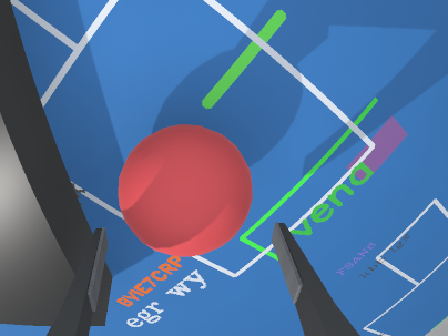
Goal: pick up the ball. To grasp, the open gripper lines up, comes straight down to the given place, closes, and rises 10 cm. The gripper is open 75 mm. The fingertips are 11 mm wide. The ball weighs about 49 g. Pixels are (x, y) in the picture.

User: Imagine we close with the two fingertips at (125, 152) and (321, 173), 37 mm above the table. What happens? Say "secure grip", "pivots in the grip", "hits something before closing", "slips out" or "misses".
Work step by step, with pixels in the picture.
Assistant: Way in: clear.
The fingers overlap it by 12 mm from their tips.
They meet a corner or a slope.
That's too steep for friction to hold.
Answer: slips out
